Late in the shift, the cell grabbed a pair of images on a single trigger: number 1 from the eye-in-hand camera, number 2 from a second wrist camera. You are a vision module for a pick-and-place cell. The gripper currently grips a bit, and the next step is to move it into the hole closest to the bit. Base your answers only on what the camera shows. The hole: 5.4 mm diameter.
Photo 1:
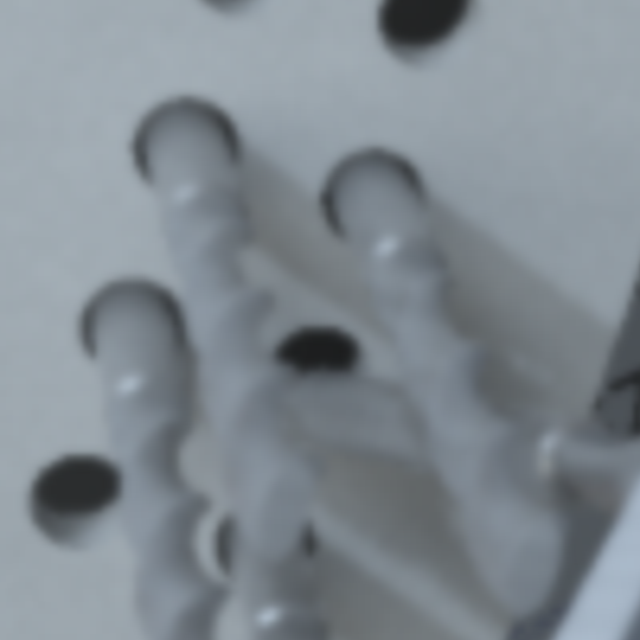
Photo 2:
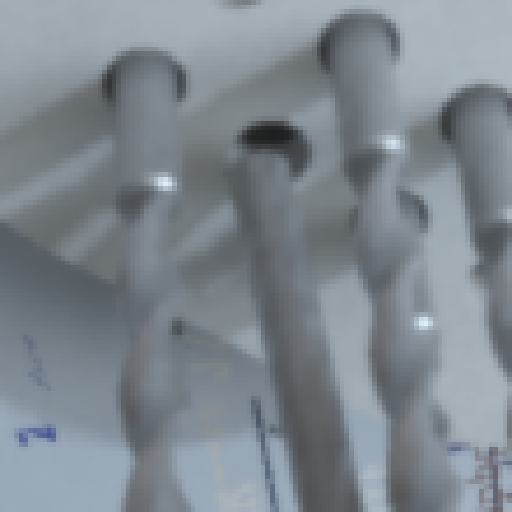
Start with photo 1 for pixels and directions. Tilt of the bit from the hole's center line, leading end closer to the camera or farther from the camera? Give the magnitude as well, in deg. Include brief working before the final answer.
Leading end at [319, 408]
30 mm back along its center line: [582, 463]
If it were straight, that would be at [392, 637]
The difference has a component of 86.7 px closer to the camera
At about 20.49 px/mm, that's 86.7 / 20.49 = 4.2 mm
Its tail end leans asin(4.2 / 30) = 8° that way, so its leading end points farther from the camera
Answer: Farther, 8°

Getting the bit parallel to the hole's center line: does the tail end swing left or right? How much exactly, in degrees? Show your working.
Leading end at [319, 408]
30 mm back along its center line: [582, 463]
If it were straight, that would be at [392, 637]
The difference has a component of 234.1 px right
At about 22.52 px/mm, that's 234.1 / 22.52 = 10.4 mm
Its tail end leans asin(10.4 / 30) = 20° that way, so its leading end points left
Answer: Left, 20°

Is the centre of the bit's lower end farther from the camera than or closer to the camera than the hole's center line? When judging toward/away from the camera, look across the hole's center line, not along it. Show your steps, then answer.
Photo 1: leading end at [319, 408], hole at [318, 373]
Photo 2: leading end at [256, 165], hole at [270, 154]
Let g be the gap along the axis, d the offset away from photo 1's camera, and s the offset to the right in photo 1
s ≈ -0.5 mm
In photo 1 it looks 1.7 mm out along the axis: 0.35 g + 0.94 d = 1.7
In photo 2 it looks 0.6 mm out along the axis: 0.57 g - 0.09 d + 0.82 s = 0.6
Solving: g = 1.9 mm, d = 1.1 mm
Answer: Farther
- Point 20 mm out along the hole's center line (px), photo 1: [364, 512]
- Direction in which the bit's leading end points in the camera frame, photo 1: [-0.52, -0.09, 0.85]
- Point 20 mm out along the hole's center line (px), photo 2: [289, 344]
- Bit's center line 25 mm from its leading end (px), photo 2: [329, 499]
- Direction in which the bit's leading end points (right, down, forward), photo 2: [-0.21, -0.89, 0.41]
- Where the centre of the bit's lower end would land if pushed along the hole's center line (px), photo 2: [254, 148]
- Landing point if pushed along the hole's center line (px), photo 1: [315, 395]

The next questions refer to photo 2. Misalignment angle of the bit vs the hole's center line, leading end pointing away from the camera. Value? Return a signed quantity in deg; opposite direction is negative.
-21

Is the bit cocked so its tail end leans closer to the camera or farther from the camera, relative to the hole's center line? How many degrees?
Farther, 21°
